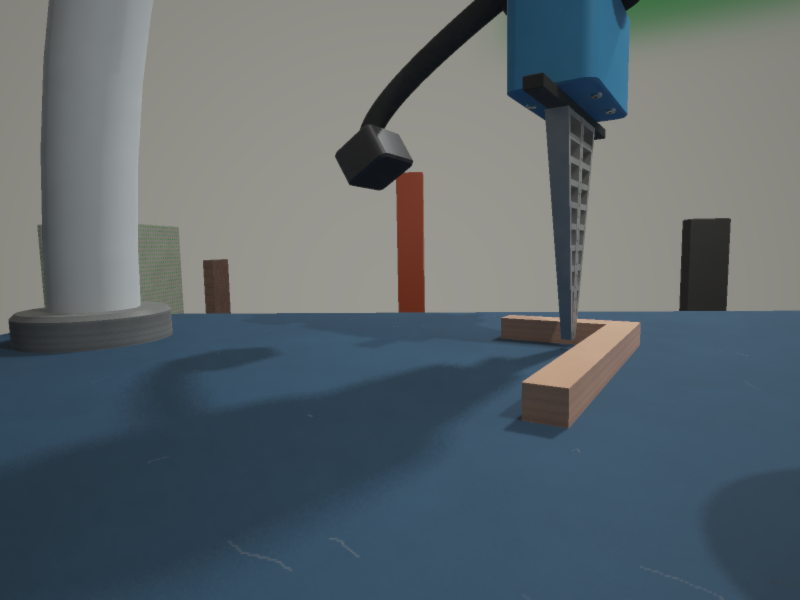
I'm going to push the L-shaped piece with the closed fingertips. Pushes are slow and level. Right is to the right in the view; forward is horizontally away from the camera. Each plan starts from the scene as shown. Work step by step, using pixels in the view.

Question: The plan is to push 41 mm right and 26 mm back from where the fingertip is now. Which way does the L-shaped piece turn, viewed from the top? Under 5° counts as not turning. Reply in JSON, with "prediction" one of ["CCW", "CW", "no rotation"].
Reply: Center of mass: (582, 348)
Path: (568, 338) to (669, 346)
Looking along the push, its line passes 27 mm left of the center of mass.
Pushing on the left turns it clockwise.
Answer: {"prediction": "CW"}

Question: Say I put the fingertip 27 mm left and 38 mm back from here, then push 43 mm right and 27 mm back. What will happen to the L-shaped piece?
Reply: Center of mass: (582, 348)
Path: (537, 355) to (661, 367)
Looking along the push, its line passes 19 mm right of the center of mass.
Pushing on the right turns it counterclockwise.
Answer: It slides, and turns counterclockwise by about 20° (seen from above).

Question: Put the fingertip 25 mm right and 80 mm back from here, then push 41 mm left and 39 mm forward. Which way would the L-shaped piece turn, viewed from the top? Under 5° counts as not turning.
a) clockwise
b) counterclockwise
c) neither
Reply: Center of mass: (582, 348)
Path: (702, 374) to (561, 355)
Looking along the push, its line passes 17 mm left of the center of mass.
Pushing on the left turns it clockwise.
Answer: a

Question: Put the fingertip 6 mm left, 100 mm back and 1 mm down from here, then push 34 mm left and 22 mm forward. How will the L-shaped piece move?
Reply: Center of mass: (582, 348)
Path: (645, 394) to (530, 379)
Looking along the push, its line passes 60 mm left of the center of mass.
Pushing on the left turns it clockwise.
Answer: It slides, and turns clockwise by about 15° (seen from above).

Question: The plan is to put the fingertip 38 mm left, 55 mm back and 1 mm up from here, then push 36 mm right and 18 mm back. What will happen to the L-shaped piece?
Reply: Center of mass: (582, 348)
Path: (520, 359) to (622, 367)
Looking along the push, its line passes 38 mm right of the center of mass.
Pushing on the right turns it counterclockwise.
Answer: It slides, and turns counterclockwise by about 15° (seen from above).
